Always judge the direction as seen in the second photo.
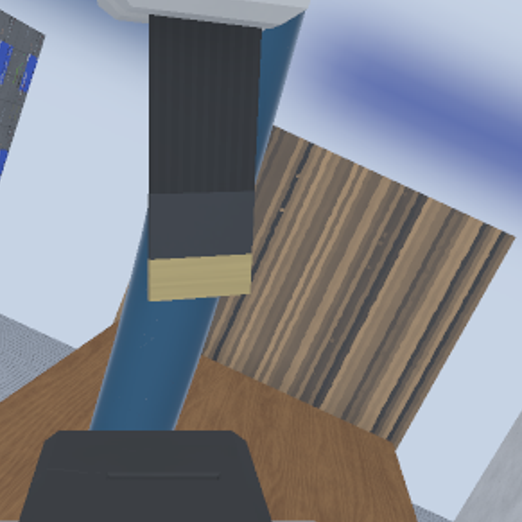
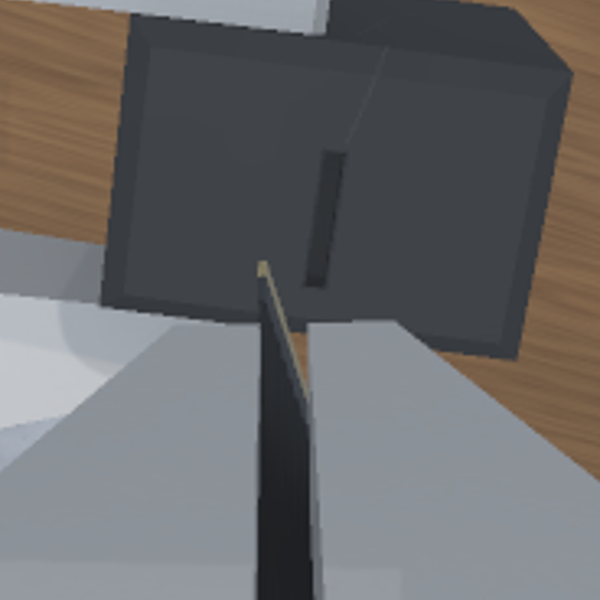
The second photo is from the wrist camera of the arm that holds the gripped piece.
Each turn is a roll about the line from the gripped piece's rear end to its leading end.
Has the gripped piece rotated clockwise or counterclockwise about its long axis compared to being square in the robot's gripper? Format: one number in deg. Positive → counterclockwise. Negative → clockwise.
16
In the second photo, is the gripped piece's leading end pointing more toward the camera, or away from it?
away
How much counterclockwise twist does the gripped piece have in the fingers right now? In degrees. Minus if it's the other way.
16
